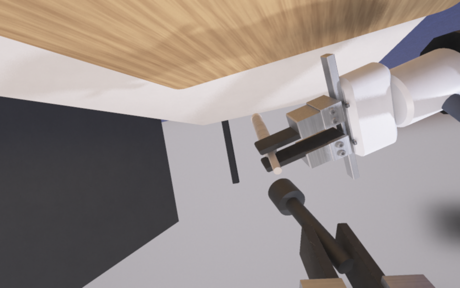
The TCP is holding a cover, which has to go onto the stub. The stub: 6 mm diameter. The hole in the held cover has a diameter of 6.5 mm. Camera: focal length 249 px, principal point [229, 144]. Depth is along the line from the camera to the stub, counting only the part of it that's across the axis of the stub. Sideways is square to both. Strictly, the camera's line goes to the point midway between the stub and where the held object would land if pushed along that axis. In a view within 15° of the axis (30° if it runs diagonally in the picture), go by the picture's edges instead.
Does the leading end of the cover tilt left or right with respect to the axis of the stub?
Left
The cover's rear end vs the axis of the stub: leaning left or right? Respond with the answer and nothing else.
Right
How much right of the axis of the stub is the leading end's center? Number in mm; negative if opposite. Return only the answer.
-3.1
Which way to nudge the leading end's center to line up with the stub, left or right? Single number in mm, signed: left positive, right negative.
-3.1
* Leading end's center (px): [280, 189]
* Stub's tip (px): [277, 170]
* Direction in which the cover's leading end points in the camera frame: [-0.30, -0.39, 0.87]
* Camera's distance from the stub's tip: 18.4 cm
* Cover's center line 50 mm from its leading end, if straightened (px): [304, 253]
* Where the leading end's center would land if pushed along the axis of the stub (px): [273, 171]
